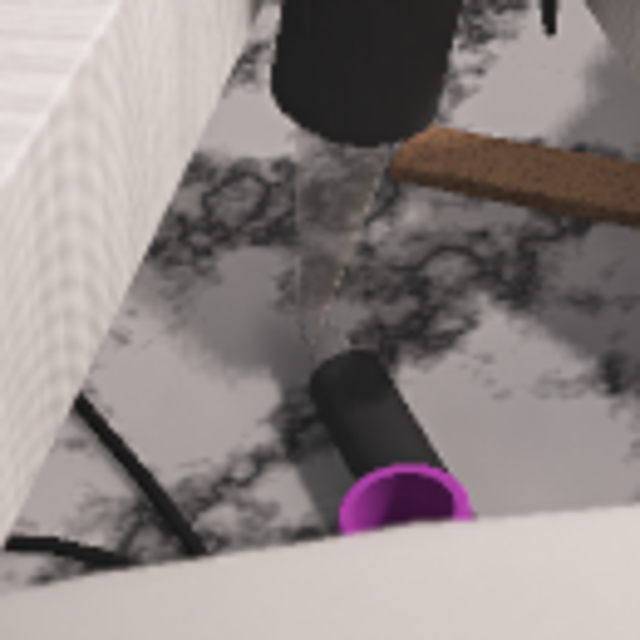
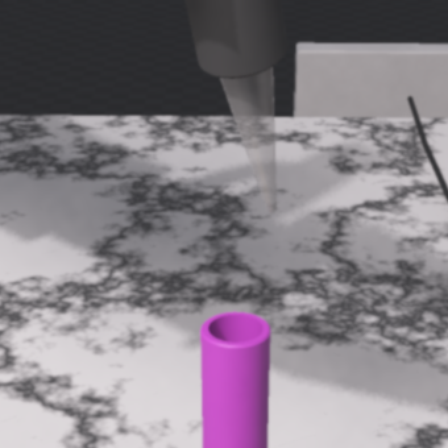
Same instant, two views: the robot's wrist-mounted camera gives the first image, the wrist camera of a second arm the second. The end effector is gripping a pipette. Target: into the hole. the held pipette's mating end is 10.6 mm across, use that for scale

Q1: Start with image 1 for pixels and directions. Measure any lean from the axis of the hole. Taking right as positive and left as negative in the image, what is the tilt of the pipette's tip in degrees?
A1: -15°

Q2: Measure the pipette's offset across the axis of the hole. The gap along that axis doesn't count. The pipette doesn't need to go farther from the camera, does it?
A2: No, it doesn't.

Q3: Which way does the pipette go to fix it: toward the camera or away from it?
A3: Toward the camera, 4.2 mm.

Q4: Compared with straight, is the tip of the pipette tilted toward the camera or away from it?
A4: The tip is tilted 3° away from the camera.

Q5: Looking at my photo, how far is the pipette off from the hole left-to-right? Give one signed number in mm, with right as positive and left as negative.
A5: -7.2 mm

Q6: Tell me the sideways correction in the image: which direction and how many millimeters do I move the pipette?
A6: Right, 7.2 mm

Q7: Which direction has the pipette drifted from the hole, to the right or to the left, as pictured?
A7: It has drifted to the left.
